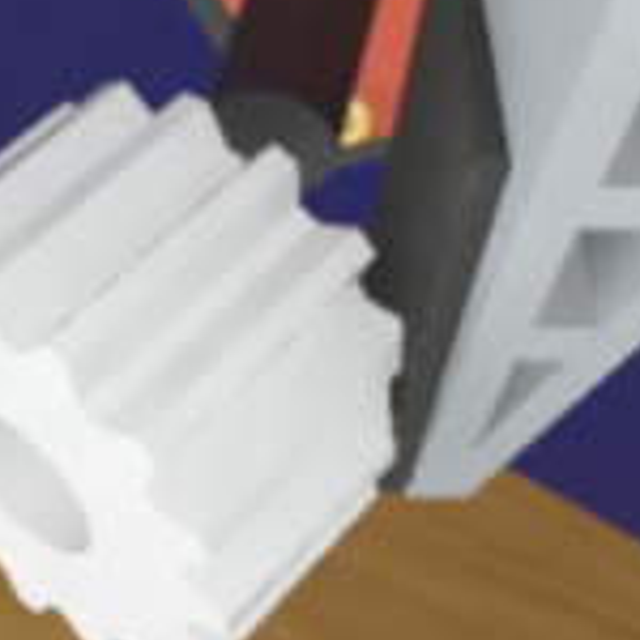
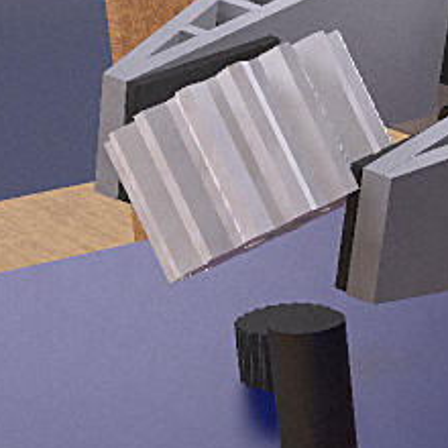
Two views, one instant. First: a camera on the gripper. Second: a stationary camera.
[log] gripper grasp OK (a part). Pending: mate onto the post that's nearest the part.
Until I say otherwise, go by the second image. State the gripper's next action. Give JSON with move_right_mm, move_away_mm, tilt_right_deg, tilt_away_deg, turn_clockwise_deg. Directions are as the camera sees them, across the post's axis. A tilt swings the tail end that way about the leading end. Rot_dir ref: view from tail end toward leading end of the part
{"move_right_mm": 1.1, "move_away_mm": 1.2, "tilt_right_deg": 20, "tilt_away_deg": -17, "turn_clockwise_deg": 0}
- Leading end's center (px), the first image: (221, 297)
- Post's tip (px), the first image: (266, 144)
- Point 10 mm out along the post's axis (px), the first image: (232, 254)
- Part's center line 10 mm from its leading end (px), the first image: (117, 391)
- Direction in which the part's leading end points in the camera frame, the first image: [0.66, -0.61, 0.44]
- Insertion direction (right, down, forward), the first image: [0.27, -0.80, 0.54]
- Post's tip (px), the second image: (306, 320)
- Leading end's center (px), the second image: (288, 227)
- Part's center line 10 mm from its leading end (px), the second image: (252, 153)
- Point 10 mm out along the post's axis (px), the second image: (298, 242)
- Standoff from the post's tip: 12.3 mm
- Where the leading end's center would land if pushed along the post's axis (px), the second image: (297, 324)
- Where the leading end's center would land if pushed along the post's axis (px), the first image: (263, 160)
